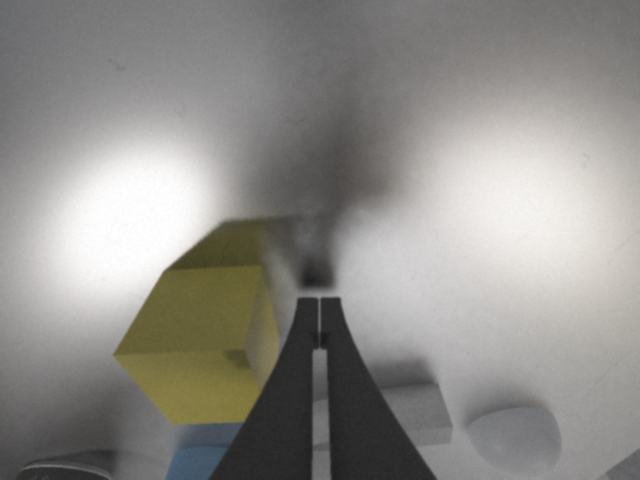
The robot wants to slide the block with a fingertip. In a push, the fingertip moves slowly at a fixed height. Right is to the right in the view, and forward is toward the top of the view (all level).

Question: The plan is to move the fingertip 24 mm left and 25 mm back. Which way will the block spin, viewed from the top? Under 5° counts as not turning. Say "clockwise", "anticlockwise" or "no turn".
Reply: clockwise
